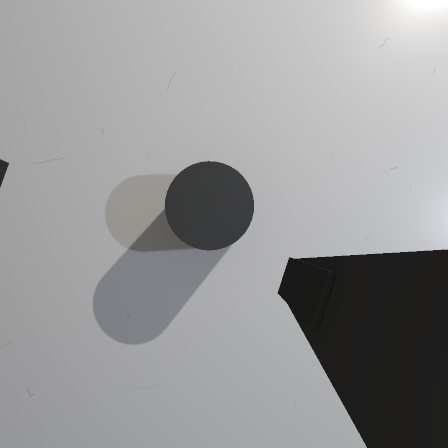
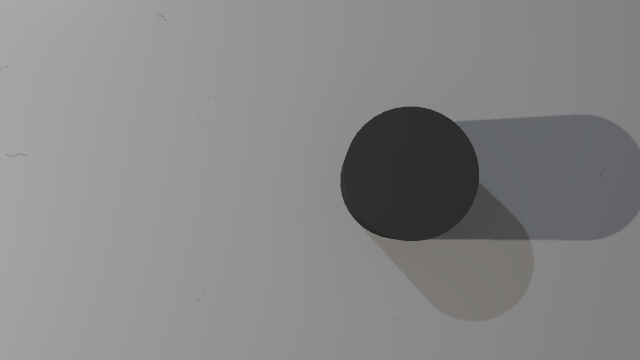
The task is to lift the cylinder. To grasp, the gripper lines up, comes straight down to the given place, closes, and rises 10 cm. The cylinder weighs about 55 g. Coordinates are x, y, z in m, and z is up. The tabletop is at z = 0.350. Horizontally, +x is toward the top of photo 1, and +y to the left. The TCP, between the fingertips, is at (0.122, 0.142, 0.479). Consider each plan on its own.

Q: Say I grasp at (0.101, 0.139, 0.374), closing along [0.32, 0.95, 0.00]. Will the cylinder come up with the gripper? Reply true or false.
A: false

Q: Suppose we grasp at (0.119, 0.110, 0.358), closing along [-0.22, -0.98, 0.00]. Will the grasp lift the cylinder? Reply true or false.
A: false

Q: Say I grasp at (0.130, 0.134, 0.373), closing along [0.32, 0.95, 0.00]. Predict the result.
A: It's held firmly, and lifts cleanly.

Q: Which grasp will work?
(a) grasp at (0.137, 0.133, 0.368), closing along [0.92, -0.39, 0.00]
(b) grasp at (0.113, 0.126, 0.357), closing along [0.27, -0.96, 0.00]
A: (a)

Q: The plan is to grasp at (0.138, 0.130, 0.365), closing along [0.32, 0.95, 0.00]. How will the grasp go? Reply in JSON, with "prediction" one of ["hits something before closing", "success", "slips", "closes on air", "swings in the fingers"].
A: {"prediction": "success"}

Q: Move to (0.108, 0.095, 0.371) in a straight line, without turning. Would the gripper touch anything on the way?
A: Yes.

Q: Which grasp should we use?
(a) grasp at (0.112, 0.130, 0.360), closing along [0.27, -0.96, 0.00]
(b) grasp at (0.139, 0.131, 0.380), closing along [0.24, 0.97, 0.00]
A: (b)

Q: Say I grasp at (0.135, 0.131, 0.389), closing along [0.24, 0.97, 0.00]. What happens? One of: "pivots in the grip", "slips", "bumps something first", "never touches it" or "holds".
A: never touches it

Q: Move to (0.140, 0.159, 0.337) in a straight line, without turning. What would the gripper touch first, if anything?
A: The cylinder

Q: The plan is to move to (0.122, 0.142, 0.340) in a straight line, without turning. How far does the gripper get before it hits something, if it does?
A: About 0.129 m

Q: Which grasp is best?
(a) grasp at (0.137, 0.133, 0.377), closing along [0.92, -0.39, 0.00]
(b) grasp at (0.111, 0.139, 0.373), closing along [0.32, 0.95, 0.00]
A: (a)

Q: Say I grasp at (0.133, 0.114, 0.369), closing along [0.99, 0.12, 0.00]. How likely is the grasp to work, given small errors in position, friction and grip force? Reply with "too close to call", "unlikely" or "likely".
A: too close to call
